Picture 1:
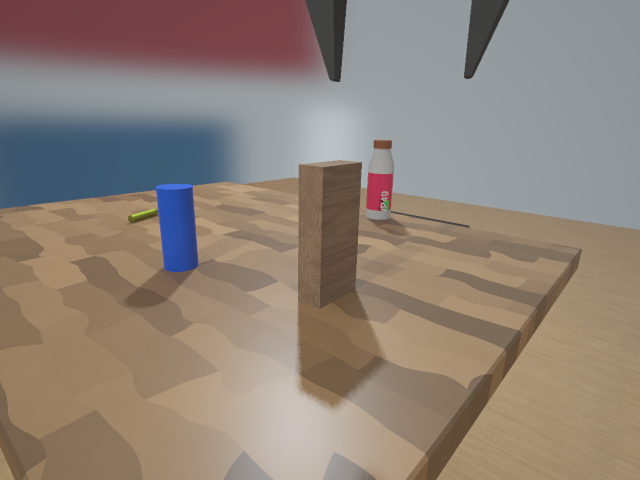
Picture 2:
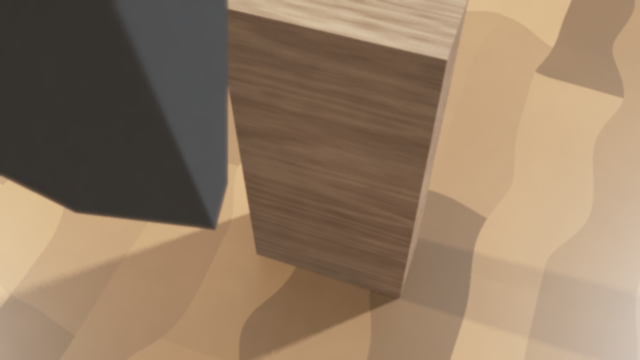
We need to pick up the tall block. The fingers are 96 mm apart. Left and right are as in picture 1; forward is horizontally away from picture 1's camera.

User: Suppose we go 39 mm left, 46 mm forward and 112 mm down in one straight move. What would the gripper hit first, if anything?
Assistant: Nothing
